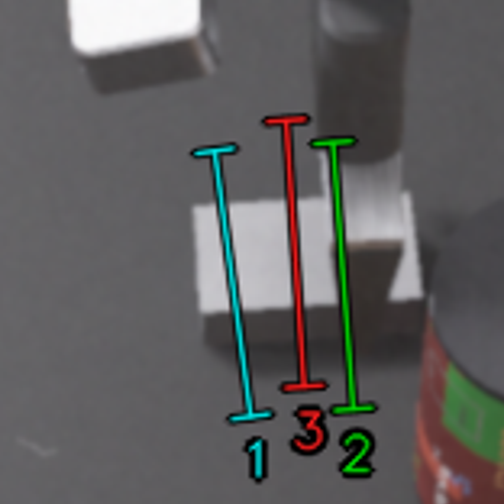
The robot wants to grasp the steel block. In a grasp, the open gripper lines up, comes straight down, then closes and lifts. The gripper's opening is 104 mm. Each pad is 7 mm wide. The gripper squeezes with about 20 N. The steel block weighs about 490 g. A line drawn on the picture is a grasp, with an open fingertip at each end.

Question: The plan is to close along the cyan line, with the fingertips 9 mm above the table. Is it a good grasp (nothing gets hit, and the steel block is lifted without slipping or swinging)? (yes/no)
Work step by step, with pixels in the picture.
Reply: Open fingertips: (214, 150) and (250, 416)
Way in: clear.
The fingers overlap it by 13 mm from their tips.
Width at the pads: 40 mm
Once gripped, the pads press on it head-on.
Weight: about 490 g
Center of mass: (306, 269), 25 mm horizontally from the middle of where it's gripped
The pads can hold that.
Answer: yes
